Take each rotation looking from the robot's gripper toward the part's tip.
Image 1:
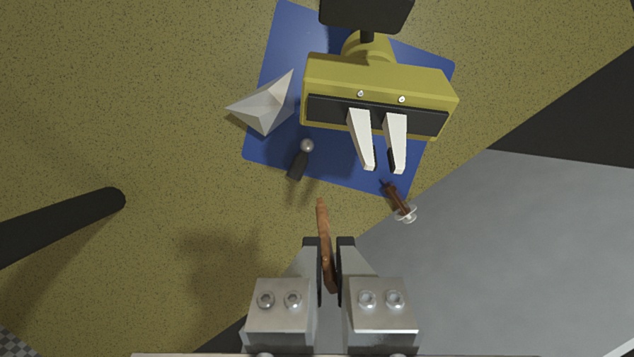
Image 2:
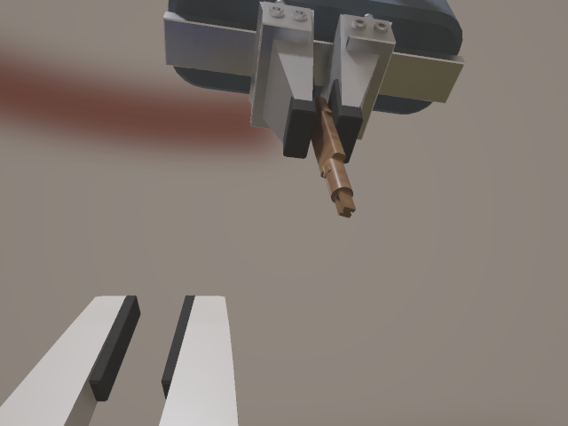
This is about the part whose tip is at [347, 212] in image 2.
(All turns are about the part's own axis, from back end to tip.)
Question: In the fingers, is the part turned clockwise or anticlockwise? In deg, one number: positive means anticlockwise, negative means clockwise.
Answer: +17
